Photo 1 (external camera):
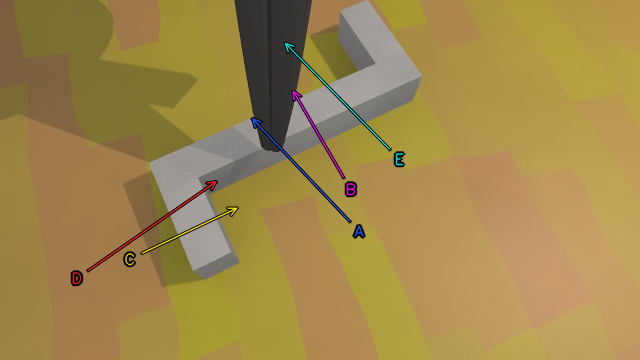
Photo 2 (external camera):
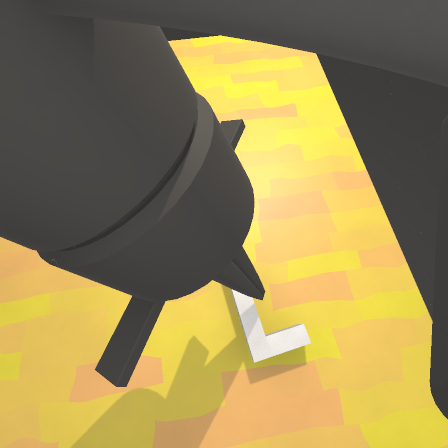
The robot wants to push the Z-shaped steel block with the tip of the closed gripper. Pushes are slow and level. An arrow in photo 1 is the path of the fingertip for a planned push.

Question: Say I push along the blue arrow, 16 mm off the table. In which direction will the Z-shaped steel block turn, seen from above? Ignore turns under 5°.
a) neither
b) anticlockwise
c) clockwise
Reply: c
